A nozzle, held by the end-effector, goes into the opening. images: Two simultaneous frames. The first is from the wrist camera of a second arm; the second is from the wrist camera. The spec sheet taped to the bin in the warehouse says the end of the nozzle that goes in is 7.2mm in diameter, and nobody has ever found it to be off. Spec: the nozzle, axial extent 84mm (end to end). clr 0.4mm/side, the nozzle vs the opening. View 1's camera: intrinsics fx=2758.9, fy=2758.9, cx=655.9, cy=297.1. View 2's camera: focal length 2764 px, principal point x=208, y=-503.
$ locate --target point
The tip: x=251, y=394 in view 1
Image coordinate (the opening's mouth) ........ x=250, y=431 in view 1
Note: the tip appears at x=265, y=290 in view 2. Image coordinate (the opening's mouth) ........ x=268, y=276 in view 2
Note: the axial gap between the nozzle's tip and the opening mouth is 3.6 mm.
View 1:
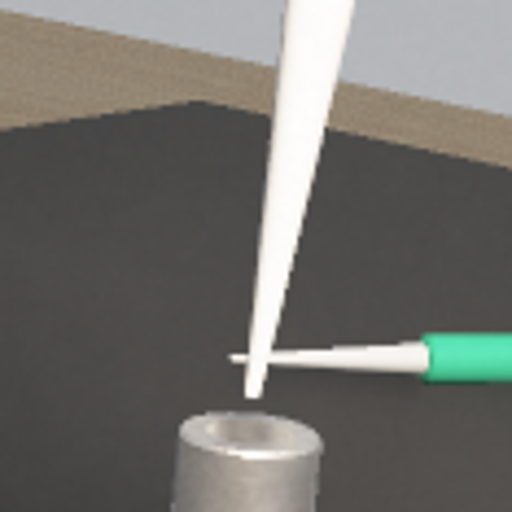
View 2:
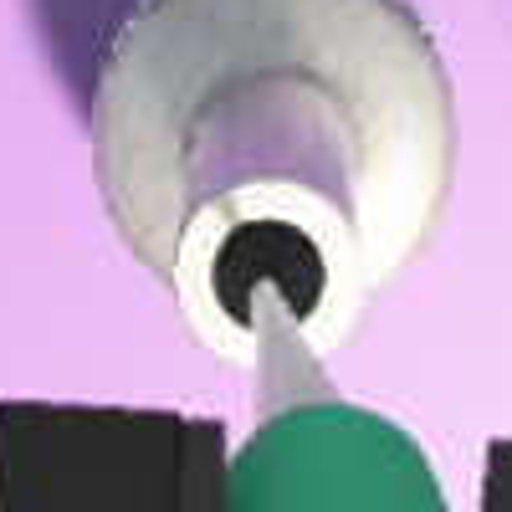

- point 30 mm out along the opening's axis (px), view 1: x=282, y=110
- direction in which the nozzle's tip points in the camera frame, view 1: [-0.20, 0.95, 0.25]
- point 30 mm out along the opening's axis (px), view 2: x=263, y=393
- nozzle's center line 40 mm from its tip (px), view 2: x=317, y=479
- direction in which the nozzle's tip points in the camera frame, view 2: [-0.05, 0.04, 1.00]
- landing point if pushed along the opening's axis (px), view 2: x=265, y=278
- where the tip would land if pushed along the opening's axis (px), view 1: x=248, y=431
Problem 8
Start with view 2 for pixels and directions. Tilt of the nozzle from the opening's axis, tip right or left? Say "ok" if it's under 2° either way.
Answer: left
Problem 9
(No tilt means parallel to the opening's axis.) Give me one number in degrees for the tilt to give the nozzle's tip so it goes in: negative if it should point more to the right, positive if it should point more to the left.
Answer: -4°
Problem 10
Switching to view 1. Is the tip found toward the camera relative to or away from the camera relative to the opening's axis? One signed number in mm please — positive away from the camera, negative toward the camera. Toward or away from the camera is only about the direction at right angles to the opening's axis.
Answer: -0.1
